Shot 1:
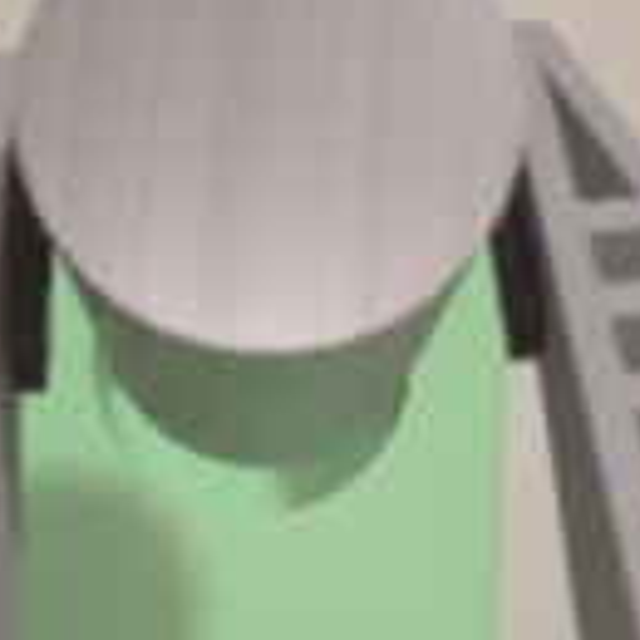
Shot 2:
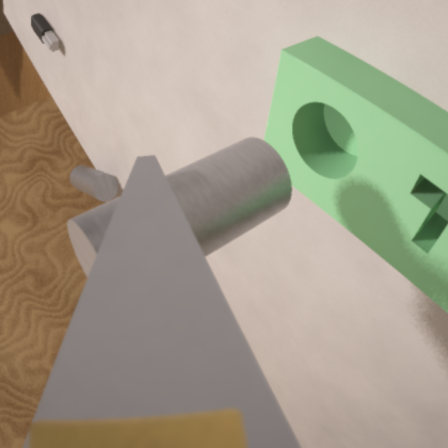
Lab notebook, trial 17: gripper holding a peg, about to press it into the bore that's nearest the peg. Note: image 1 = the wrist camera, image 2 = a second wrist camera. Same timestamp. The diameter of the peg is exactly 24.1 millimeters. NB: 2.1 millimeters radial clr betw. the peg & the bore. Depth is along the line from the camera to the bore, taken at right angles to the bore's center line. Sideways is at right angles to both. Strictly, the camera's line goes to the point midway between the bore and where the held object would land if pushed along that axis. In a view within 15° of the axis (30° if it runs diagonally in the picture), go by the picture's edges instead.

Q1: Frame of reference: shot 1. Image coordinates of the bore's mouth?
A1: [250, 358]

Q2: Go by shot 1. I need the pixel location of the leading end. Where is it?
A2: [261, 306]

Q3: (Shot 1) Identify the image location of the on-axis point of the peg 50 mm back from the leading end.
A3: [267, 134]

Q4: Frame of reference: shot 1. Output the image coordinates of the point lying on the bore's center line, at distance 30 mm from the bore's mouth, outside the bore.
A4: [242, 314]

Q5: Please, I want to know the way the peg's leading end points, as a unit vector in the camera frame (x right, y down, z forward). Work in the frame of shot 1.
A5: [-0.06, 0.38, 0.92]

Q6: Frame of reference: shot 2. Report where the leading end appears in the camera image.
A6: [262, 175]

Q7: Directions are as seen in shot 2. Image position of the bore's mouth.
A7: [323, 141]

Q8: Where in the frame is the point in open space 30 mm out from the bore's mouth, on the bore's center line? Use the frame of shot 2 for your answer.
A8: [264, 179]

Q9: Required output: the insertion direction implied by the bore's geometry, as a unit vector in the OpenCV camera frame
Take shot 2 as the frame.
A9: [0.78, -0.40, 0.47]

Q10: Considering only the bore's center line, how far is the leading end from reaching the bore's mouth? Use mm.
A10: 30.6 mm

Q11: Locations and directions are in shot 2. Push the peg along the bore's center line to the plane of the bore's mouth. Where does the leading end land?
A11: [323, 137]

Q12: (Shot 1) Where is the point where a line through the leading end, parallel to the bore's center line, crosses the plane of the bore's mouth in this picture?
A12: [266, 351]

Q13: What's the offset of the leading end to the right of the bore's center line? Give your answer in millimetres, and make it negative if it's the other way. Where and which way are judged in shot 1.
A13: 1.4

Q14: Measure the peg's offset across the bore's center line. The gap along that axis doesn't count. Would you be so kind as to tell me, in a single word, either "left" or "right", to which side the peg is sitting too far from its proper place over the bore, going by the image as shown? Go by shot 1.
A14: right

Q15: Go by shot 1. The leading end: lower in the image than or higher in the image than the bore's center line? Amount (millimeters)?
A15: Higher, 0.6 mm

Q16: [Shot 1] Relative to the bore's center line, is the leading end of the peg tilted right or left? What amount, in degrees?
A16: Left, 1°

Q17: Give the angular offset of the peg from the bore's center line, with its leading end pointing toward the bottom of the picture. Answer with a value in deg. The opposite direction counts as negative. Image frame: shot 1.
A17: 2

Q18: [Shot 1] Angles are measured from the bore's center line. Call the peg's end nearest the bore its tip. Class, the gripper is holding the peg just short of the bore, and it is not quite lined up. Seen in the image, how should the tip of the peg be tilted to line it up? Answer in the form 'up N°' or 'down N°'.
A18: up 2°

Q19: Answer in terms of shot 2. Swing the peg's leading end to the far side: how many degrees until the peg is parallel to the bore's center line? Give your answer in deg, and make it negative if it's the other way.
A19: 0

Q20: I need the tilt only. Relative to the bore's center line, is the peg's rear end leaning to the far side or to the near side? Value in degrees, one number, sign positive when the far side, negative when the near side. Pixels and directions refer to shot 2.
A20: 0
